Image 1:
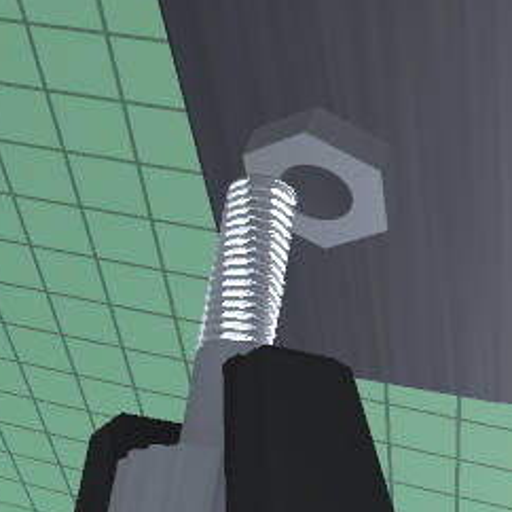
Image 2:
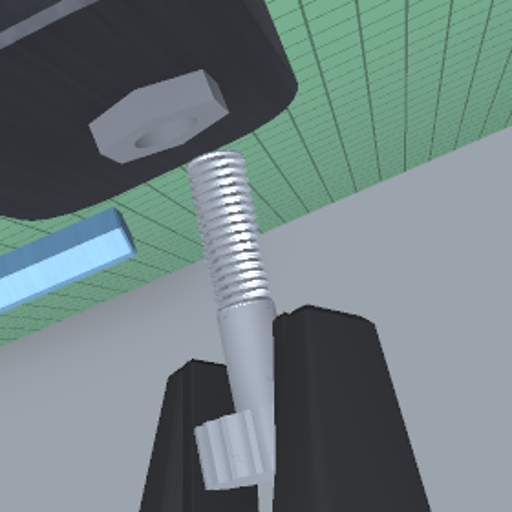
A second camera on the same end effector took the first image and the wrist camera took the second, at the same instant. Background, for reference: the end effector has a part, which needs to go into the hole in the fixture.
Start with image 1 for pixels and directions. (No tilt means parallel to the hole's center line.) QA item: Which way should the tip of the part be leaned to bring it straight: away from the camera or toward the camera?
The tip should be leaned 5° away from the camera.

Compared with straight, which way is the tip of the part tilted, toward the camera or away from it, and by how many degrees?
Toward the camera, 5°

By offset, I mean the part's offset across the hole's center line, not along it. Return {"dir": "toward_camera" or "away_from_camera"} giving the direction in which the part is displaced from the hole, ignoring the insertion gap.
{"dir": "toward_camera"}

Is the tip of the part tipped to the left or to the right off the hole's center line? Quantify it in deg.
12° left

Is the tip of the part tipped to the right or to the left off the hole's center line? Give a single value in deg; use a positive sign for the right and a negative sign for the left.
-12
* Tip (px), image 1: (262, 194)
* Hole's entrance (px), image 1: (315, 193)
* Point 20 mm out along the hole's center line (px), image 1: (235, 378)
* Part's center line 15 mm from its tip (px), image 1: (233, 355)
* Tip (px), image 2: (214, 160)
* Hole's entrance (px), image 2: (165, 132)
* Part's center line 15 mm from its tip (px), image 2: (244, 305)
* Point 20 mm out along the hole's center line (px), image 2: (243, 323)
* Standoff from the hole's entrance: 3.8 mm
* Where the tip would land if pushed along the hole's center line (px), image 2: (200, 125)
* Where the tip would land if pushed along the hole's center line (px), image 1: (277, 161)
